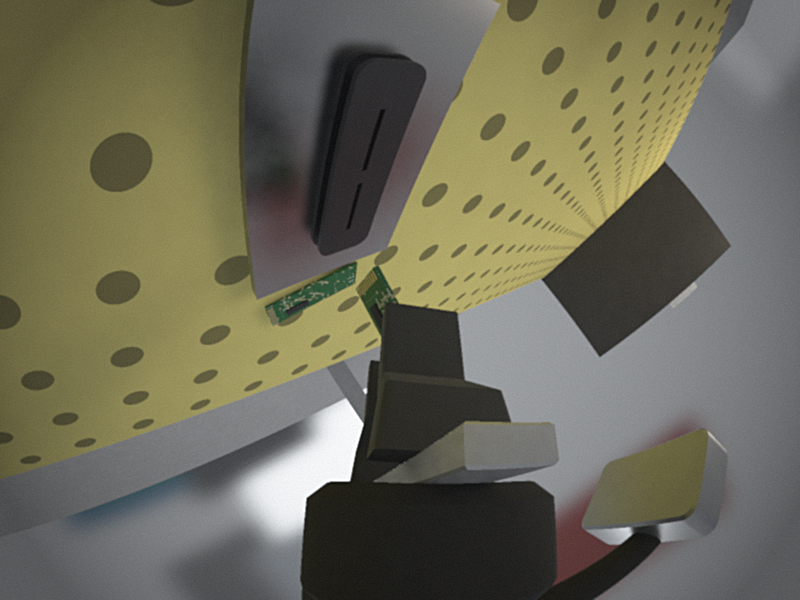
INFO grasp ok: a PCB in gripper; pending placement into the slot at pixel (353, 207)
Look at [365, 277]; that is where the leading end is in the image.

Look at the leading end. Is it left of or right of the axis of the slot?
left
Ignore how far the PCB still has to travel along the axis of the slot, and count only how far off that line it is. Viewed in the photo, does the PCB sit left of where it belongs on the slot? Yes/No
Yes
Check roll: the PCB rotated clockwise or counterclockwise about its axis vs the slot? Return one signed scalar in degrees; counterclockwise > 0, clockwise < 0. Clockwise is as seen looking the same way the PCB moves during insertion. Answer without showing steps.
+2
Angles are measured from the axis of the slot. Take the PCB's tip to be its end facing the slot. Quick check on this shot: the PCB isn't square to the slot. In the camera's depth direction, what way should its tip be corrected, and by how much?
Away from the camera, 12°
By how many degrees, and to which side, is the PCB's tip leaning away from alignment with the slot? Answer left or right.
8 degrees, right
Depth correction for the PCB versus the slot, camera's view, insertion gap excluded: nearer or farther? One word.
nearer
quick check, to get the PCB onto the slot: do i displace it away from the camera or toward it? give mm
toward the camera, 9.7 mm
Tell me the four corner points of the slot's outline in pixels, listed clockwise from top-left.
[358, 183], [362, 182], [350, 228], [345, 229]
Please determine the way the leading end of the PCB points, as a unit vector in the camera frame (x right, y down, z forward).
[-0.48, -0.88, 0.06]
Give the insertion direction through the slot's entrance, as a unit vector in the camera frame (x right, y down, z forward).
[-0.57, -0.78, 0.26]
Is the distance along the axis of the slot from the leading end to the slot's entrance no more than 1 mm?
no
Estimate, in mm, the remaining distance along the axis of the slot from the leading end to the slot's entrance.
21.2 mm
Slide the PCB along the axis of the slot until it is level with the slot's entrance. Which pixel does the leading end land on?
[337, 236]
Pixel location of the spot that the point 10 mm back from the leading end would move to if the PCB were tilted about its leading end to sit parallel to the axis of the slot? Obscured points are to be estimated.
[380, 298]
